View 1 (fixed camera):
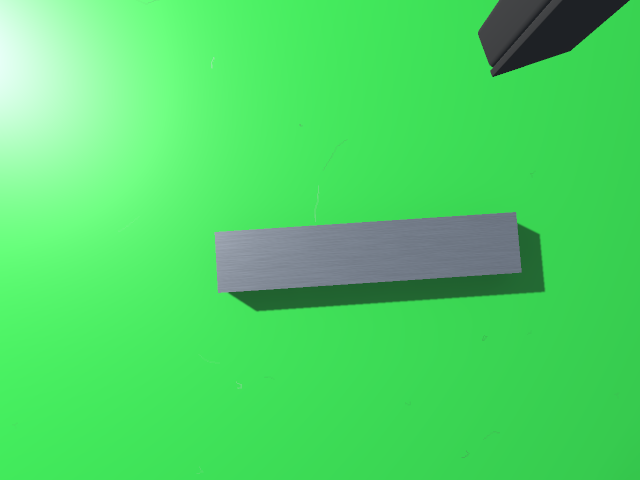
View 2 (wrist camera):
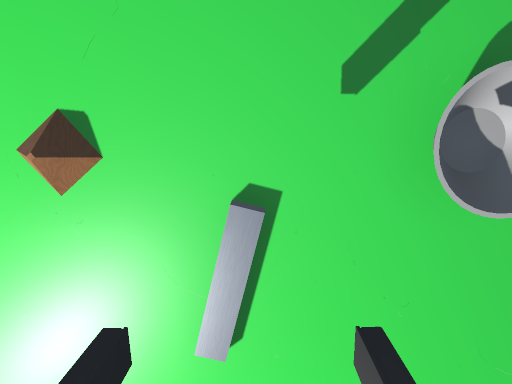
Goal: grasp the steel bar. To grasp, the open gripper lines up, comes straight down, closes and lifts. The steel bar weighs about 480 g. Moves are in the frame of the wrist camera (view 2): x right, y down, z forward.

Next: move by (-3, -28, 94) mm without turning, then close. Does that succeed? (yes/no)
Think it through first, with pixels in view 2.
Open fingertips: (179, 243) and (309, 242)
Their height above the table: 30 mm
Way in: clear.
Between the pads: nothing. They close 14 mm short of it.
Answer: no

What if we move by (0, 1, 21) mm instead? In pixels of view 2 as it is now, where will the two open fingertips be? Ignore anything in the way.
(148, 324) and (340, 323)

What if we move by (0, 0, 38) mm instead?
(158, 310) and (331, 309)

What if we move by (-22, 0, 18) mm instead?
(102, 326) and (298, 325)

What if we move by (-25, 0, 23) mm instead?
(101, 322) and (290, 321)
